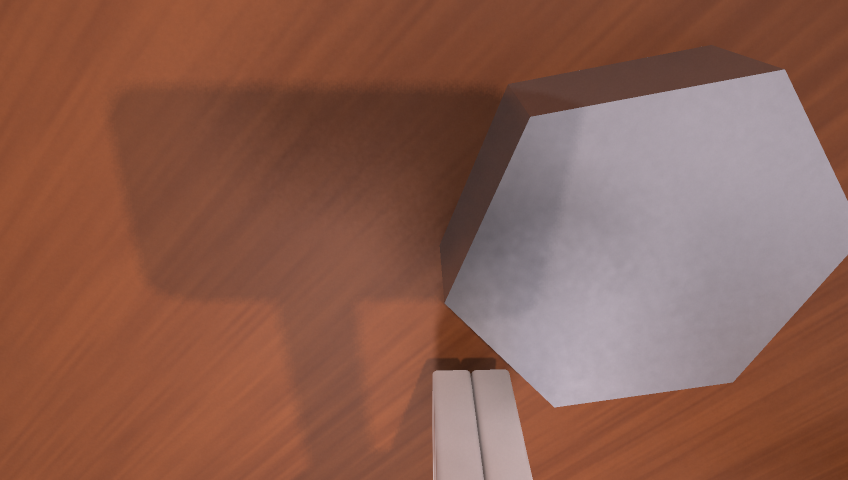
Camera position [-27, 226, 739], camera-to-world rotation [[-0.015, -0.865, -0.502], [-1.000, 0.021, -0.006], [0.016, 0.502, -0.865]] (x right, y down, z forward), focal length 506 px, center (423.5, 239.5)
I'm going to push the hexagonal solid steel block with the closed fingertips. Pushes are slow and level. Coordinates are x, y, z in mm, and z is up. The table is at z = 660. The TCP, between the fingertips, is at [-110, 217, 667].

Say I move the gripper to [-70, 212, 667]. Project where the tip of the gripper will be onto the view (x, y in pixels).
[508, 242]

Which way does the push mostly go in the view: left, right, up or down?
up

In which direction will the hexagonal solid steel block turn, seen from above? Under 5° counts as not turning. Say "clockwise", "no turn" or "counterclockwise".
clockwise

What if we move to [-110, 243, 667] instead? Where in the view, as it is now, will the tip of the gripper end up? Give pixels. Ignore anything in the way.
[340, 411]

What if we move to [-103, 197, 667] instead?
[572, 383]

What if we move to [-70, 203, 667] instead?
[557, 240]
